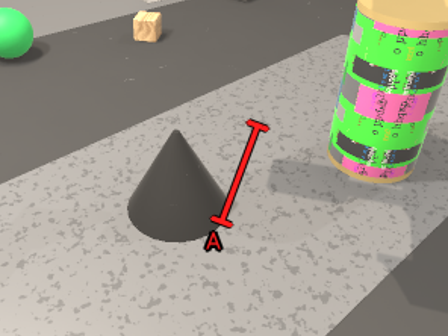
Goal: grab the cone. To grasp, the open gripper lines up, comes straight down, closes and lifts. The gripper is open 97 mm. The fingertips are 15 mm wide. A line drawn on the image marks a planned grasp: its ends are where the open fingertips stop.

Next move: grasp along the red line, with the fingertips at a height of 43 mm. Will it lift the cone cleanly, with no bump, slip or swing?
No.
